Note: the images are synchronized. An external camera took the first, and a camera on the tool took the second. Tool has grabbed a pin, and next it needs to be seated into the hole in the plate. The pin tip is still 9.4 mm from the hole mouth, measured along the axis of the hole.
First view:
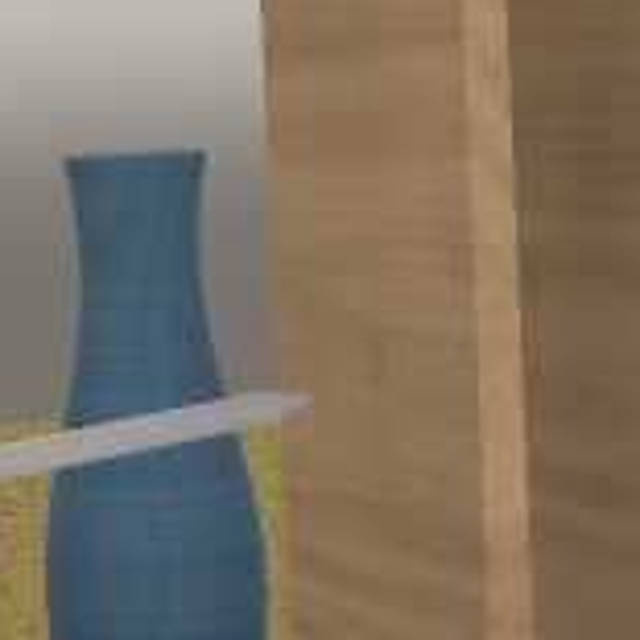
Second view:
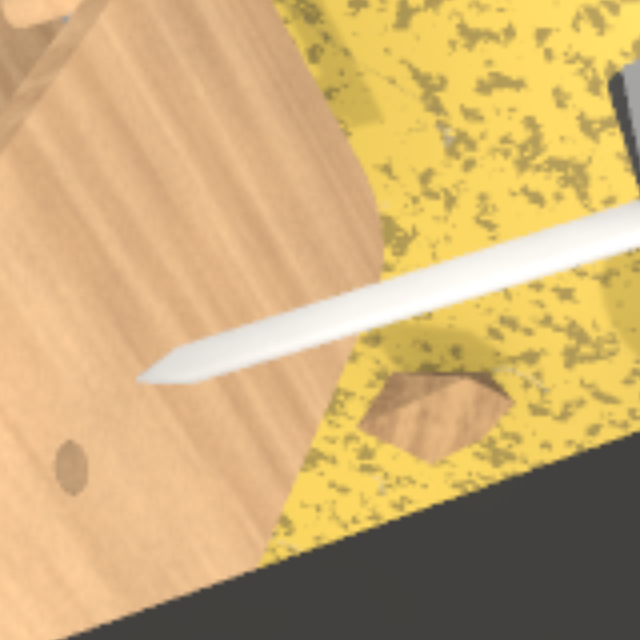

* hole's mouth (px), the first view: [376, 358]
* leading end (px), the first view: [311, 398]
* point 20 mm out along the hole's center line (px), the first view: [182, 375]
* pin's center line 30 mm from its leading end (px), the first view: [19, 458]
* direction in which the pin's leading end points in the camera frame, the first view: [0.90, -0.16, 0.42]
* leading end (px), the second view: [138, 379]
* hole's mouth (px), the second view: [71, 467]
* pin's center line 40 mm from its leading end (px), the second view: [599, 236]
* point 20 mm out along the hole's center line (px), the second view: [273, 442]
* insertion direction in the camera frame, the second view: [-0.80, 0.17, 0.57]
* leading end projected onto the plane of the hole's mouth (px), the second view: [47, 393]
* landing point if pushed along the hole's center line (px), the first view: [403, 390]
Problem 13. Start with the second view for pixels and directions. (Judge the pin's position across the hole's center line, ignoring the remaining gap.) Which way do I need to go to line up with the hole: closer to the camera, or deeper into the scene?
Deeper into the scene.
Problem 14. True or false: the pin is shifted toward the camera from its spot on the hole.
True
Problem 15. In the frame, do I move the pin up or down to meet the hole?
down
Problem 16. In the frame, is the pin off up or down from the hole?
up
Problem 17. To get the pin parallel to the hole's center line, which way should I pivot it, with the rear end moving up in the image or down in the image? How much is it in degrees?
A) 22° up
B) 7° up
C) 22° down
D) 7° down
D
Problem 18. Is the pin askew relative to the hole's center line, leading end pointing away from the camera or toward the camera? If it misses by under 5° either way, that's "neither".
neither
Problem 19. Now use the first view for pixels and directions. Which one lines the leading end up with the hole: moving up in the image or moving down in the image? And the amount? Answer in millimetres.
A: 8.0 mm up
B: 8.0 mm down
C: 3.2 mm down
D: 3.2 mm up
D
